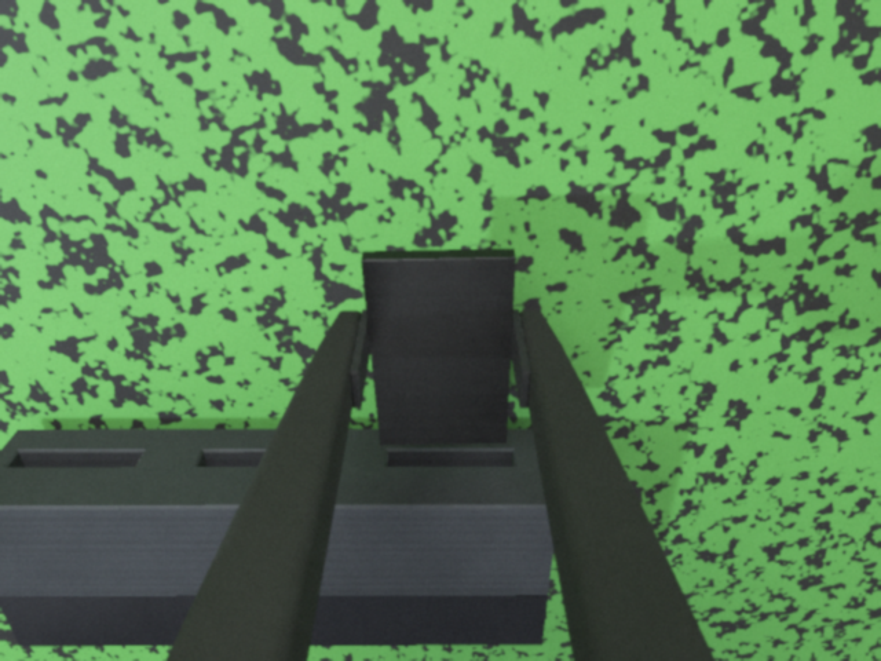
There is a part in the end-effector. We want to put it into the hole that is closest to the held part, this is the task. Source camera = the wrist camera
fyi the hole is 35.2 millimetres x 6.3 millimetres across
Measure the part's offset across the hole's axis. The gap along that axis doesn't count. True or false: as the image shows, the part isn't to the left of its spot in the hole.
False
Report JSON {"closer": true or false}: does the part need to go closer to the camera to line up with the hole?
{"closer": false}
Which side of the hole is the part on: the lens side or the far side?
the lens side
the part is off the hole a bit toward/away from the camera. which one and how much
toward, 5.4 mm
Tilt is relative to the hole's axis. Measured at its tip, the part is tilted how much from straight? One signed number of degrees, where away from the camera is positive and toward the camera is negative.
+6°
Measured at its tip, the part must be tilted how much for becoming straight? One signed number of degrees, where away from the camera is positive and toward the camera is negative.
-6°
